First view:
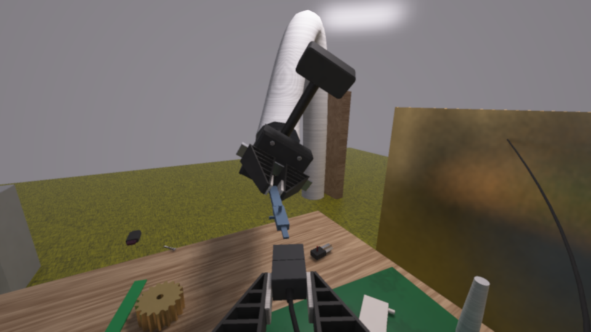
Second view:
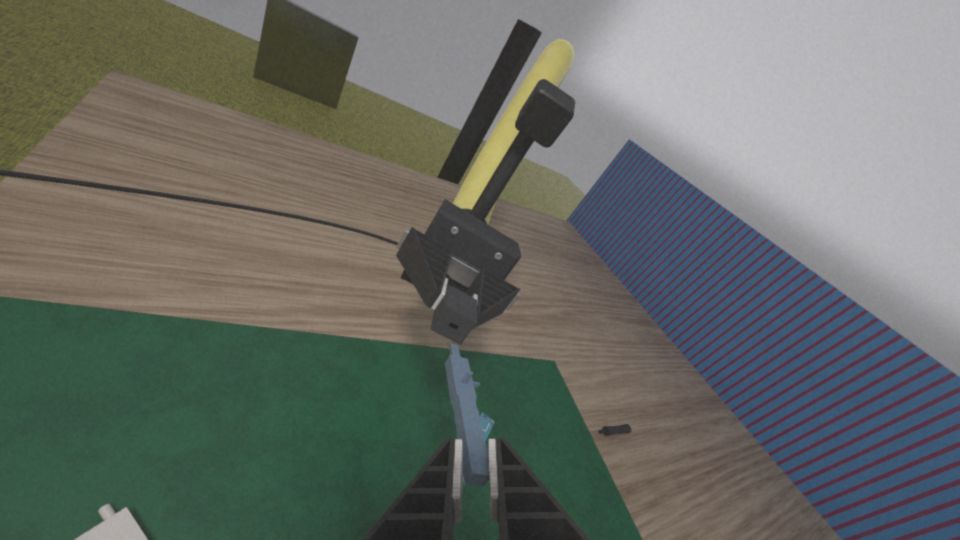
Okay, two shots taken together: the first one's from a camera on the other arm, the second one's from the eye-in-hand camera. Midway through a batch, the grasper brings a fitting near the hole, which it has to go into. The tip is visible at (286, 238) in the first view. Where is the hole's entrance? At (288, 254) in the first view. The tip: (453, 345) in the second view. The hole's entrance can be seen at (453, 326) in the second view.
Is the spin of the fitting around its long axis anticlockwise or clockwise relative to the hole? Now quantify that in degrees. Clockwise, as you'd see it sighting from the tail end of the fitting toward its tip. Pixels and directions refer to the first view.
Unclear from this view: probably between 22° clockwise and 13° anticlockwise. I'd look again from closer, or from another side.

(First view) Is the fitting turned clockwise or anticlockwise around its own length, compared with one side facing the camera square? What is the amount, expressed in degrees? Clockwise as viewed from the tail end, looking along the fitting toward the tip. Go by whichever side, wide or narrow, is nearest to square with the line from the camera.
Can't tell exactly from this view: somewhere between 9° clockwise and 40° anticlockwise. I'd look again from closer, or from another side.

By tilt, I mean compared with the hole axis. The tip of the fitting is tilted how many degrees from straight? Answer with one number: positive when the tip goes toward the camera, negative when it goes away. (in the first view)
-2°

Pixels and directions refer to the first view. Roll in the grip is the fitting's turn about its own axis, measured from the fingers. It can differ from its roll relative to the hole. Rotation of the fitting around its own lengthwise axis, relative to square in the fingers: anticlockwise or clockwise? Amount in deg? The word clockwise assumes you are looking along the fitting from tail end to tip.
Can't tell exactly from this view: probably between 59° clockwise and 23° clockwise. I'd look again from closer, or from another side.
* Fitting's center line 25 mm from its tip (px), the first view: (279, 214)
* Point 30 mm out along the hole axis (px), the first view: (287, 222)
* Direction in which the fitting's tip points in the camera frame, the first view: [0.22, 0.42, -0.88]
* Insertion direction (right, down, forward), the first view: [0.03, 0.41, -0.91]
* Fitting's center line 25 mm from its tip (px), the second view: (461, 385)
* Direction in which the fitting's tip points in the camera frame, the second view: [-0.17, -0.47, 0.87]
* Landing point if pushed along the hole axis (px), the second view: (455, 328)
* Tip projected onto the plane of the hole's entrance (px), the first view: (286, 254)

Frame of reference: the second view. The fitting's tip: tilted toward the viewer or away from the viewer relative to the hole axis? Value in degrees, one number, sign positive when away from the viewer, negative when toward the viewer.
-3

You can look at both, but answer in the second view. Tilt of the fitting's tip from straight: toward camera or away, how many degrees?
Toward, 3°
